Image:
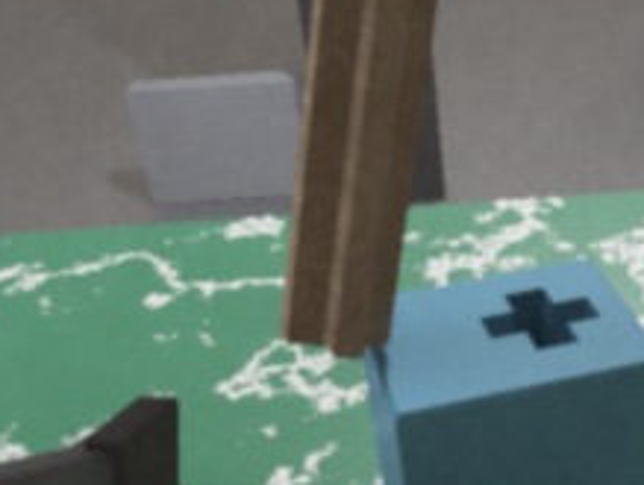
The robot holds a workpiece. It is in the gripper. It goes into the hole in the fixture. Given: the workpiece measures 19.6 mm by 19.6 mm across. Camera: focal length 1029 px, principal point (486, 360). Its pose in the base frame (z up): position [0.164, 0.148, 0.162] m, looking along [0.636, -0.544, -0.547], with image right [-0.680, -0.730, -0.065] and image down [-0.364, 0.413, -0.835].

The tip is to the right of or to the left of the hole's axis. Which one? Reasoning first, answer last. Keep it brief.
Tip at (333, 343), hole at (540, 317)
Gap along the axis ≈ 2.9 mm
Pushed straight in, it lands at (336, 356)
Its miss has a component of 206.8 px to the left
Scale that way ≈ 5.21 px/mm
Offset = 206.8 / 5.21 = 39.7 mm
Answer: left
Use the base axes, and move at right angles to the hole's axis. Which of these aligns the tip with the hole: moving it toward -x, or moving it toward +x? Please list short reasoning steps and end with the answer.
Move to the right ≈ 39.7 mm, along [-0.61, -0.79, 0.00]
Move further from the camera ≈ 6.5 mm, along [0.79, -0.61, 0.00]
x: 39.7 × -0.61 + 6.5 × 0.79 = -19.1 mm
Answer: -x
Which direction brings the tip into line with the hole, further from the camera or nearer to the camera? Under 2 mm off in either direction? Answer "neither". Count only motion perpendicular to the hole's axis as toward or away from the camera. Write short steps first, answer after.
Tip at (333, 343), hole at (540, 317)
Gap along the axis ≈ 2.9 mm
Pushed straight in, it lands at (336, 356)
Its miss has a component of 17.8 px nearer to the camera
Scale that way ≈ 2.73 px/mm
Offset = 17.8 / 2.73 = 6.5 mm
Answer: further
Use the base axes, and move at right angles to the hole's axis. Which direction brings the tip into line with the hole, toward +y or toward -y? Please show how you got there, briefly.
Move to the right ≈ 39.7 mm, along [-0.61, -0.79, 0.00]
Move further from the camera ≈ 6.5 mm, along [0.79, -0.61, 0.00]
y: 39.7 × -0.79 + 6.5 × -0.61 = -35.3 mm
Answer: -y
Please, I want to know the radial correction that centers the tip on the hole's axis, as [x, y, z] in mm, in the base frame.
[-19.1, -35.4, 0.0]
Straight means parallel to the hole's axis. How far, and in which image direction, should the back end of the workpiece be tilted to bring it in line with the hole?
14° to the left
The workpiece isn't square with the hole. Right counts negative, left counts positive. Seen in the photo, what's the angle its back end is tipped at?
-14°
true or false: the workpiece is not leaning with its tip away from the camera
true
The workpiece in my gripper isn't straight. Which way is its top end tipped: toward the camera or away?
Away from the camera.
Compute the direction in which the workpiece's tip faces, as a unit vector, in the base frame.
[-0.02, 0.33, -0.94]
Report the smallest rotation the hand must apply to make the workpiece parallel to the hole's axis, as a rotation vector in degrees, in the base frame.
[-19, -1, 0]
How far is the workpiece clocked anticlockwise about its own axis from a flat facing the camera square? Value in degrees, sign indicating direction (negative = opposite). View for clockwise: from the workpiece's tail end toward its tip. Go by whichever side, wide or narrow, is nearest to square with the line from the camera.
17
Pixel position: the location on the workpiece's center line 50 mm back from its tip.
(367, 69)
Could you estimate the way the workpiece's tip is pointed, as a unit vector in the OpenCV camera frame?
[-0.16, 0.93, 0.33]
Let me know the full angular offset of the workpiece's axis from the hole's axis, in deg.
19°
